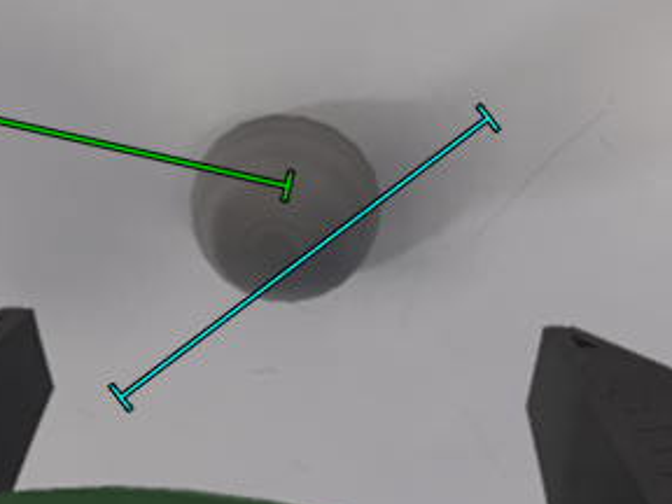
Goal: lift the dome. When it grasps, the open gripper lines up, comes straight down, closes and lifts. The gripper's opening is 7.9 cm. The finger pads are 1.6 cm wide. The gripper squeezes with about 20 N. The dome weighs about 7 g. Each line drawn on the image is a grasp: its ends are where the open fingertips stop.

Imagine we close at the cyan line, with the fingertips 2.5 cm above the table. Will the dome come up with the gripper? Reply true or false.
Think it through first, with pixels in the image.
Open fingertips: (120, 397) and (488, 118)
Way in: clear.
Between the pads: nothing. They close 0.7 cm short of it.
Answer: false
